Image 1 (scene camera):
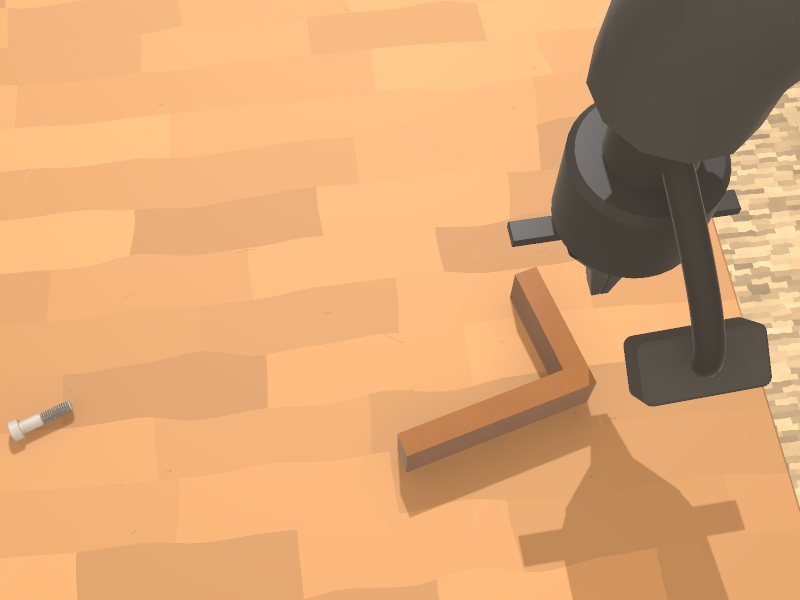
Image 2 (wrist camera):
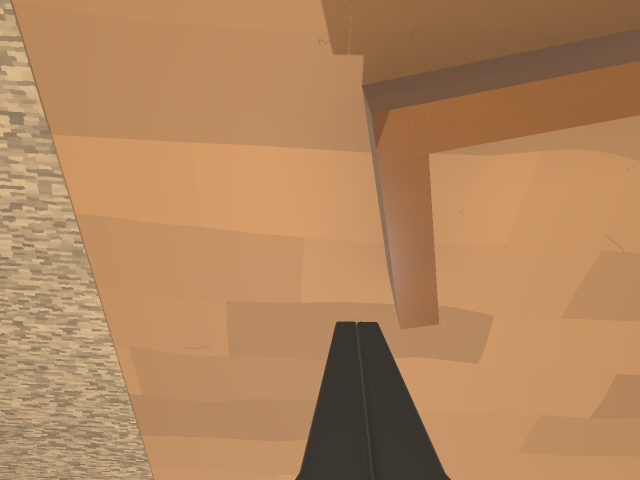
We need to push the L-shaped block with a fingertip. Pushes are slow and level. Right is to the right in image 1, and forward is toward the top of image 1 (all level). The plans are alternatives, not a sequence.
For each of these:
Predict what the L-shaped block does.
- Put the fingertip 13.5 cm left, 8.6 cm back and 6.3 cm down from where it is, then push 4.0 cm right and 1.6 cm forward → It slides along with almost no turn.
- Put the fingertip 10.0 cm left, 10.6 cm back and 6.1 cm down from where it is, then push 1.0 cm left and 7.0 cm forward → It slides, and turns clockwise by about 35° (seen from above).
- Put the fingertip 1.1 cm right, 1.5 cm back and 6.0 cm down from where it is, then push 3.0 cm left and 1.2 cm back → It slides along with almost no turn.
